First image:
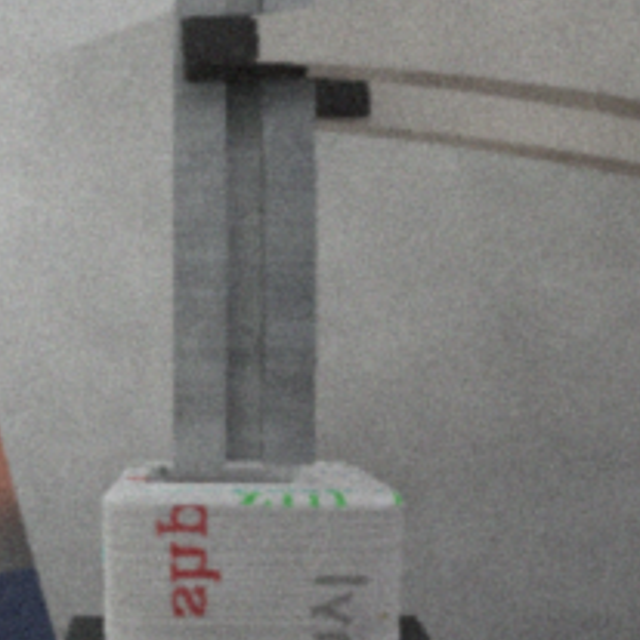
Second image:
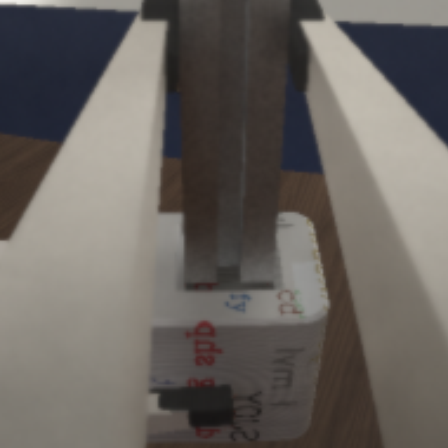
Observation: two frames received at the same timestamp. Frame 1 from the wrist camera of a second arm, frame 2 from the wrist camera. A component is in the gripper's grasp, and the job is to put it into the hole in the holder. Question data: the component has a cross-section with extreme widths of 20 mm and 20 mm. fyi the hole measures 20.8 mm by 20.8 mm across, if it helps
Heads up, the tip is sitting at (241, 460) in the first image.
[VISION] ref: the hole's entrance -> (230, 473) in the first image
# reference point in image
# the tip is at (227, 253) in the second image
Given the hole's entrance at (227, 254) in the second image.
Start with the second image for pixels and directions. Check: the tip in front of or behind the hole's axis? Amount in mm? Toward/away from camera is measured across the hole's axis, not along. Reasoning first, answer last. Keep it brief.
The second image: tip at (227, 253), hole at (227, 254)
The first image: tip at (241, 460), hole at (230, 473)
Let g be the gap along the axis, d the offset away from the second image's camera, and s the offset to the right in the second image
s ≈ -0.2 mm
In the second image it looks 0.4 mm out along the axis: 0.73 g + 0.68 d = 0.4
In the first image it looks 1.8 mm across the axis (right is positive): -1.0 d + 0.02 s = 1.8
Solving: g = 2.2 mm, d = -1.8 mm
Answer: In front, 1.8 mm

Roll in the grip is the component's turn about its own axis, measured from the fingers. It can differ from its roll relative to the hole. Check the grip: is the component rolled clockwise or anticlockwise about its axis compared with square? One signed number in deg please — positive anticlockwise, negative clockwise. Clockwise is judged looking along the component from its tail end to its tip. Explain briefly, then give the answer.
Across its tip, its midline runs from (184, 253) to (269, 252)
Square in the fingers, that would run from (184, 253) to (269, 252)
So it's rolled about 0°
Answer: 0

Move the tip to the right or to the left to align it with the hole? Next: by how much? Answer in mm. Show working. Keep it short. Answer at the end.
Tip at (227, 253), hole at (227, 254)
Gap along the axis ≈ 2.1 mm
Pushed straight in, it lands at (227, 259)
Its miss has a component of 0.7 px to the left
Scale that way ≈ 4.18 px/mm
Offset = 0.7 / 4.18 = 0.2 mm
Answer: Right, 0.2 mm
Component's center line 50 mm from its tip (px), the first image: (242, 136)
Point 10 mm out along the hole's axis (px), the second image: (228, 223)
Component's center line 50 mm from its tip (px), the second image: (230, 70)
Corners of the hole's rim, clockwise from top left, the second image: (184, 227), (267, 226), (274, 283), (184, 285)
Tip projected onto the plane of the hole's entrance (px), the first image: (241, 474)

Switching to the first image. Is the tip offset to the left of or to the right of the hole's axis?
Right

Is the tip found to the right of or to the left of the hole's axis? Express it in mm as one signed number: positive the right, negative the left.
1.8
